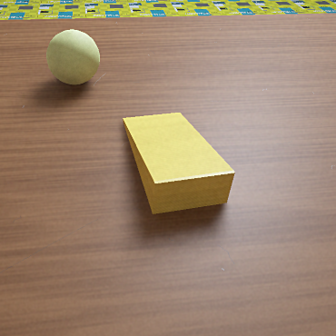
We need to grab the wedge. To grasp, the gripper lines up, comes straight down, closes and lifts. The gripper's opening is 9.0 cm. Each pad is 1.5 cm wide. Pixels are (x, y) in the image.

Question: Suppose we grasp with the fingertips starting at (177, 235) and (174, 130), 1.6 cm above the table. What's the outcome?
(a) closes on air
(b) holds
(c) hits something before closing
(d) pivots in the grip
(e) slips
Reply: e
